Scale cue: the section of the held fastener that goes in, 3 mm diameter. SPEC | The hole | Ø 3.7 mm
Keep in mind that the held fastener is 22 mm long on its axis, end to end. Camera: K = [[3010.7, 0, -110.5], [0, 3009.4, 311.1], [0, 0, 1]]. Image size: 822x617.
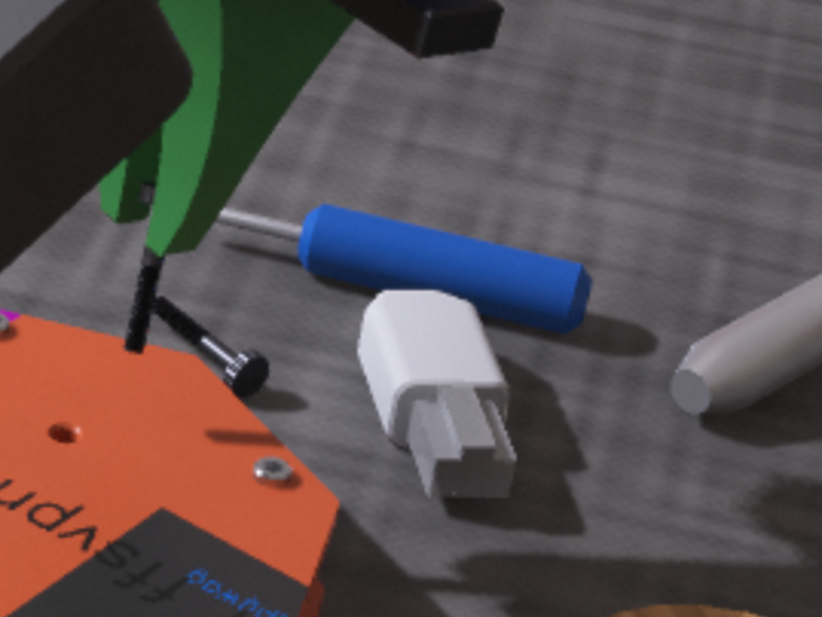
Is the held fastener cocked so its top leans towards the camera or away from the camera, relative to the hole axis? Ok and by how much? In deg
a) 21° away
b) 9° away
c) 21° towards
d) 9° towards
a
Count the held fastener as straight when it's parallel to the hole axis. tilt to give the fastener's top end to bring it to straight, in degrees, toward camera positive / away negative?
+21°
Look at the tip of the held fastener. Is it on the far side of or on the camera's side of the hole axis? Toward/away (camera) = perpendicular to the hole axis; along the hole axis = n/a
far side
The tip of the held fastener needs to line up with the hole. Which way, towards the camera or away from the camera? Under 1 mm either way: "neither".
towards
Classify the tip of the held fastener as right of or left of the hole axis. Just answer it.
right
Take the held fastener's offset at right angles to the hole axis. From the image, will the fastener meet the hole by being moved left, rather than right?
Yes
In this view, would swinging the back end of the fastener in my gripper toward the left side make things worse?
No
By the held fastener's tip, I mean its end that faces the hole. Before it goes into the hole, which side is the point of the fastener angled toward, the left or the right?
It's angled toward the left.
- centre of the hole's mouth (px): x=65, y=433
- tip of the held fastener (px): x=133, y=350
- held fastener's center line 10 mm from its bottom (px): x=148, y=278
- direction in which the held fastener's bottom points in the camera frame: [-0.19, 0.96, 0.22]
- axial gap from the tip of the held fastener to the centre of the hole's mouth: 10.4 mm
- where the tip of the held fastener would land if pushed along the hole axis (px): x=125, y=414
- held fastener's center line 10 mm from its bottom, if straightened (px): x=141, y=287
